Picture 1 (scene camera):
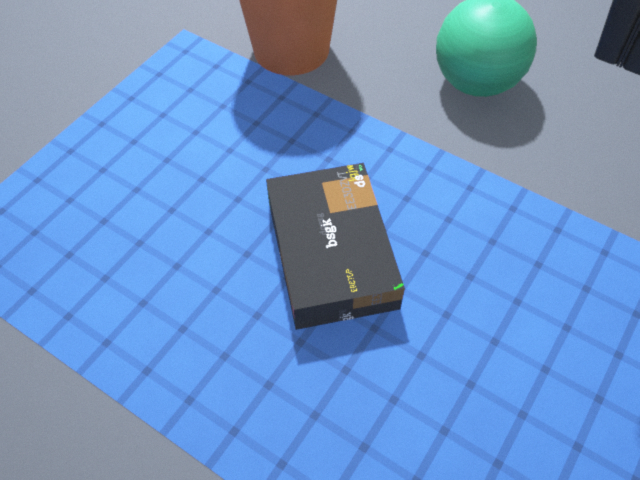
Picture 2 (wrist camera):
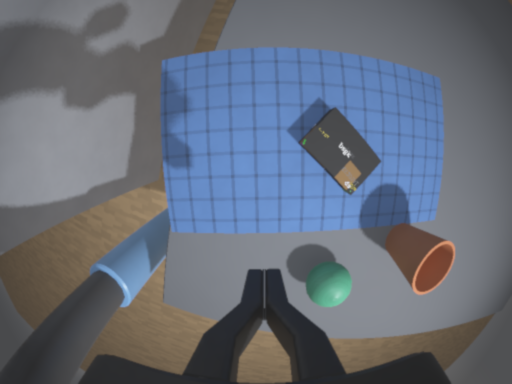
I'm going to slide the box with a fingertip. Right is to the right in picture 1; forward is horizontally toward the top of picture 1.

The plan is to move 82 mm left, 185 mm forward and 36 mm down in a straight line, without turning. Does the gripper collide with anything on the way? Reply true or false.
false
